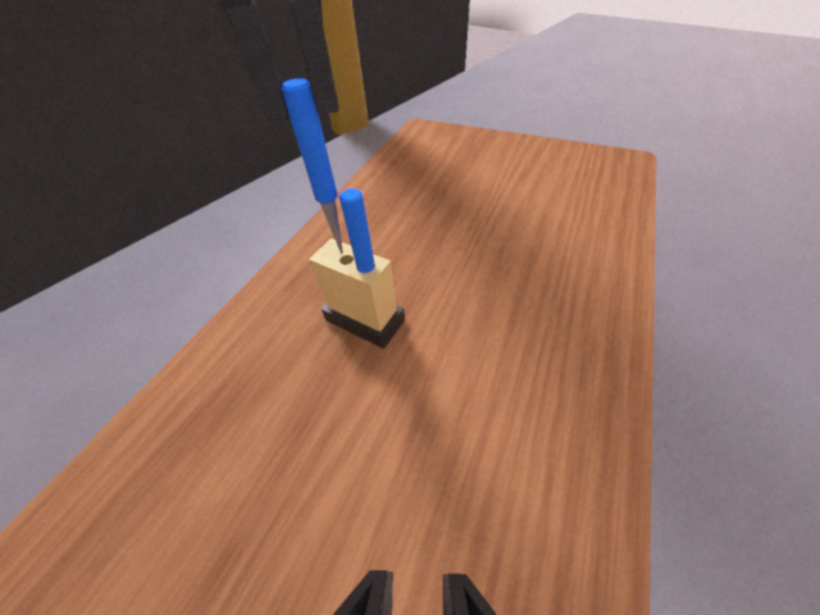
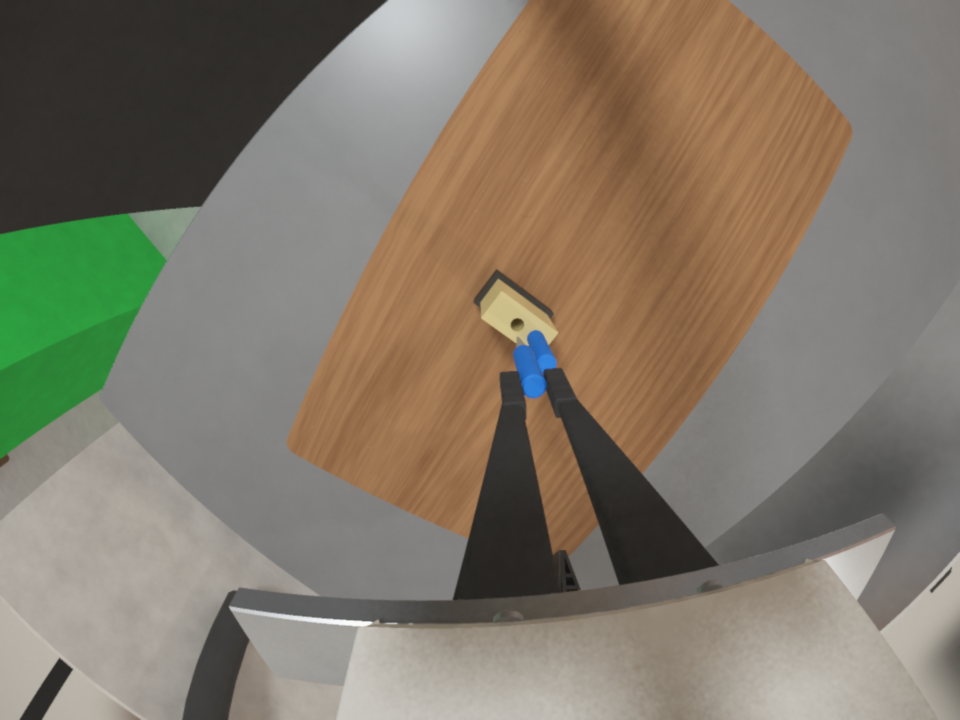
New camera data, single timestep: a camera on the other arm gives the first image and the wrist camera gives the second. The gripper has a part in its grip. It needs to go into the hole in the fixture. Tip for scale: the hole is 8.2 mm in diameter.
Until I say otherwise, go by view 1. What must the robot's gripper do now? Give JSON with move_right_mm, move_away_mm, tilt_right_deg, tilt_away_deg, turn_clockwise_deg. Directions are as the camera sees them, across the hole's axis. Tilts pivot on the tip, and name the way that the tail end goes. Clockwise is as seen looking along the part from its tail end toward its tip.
{"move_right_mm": 1.4, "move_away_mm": 4.8, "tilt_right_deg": 0, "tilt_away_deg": -2, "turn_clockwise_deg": 0}
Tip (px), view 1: [342, 253]
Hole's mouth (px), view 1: [346, 259]
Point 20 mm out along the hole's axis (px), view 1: [338, 231]
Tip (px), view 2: [517, 337]
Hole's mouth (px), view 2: [517, 324]
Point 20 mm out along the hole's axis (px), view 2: [520, 334]
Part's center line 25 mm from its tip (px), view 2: [521, 349]
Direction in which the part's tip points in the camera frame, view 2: [0.00, -0.30, 0.95]
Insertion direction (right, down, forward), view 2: [0.00, -0.33, 0.94]
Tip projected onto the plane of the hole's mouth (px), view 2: [516, 332]
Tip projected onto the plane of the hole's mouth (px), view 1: [345, 266]
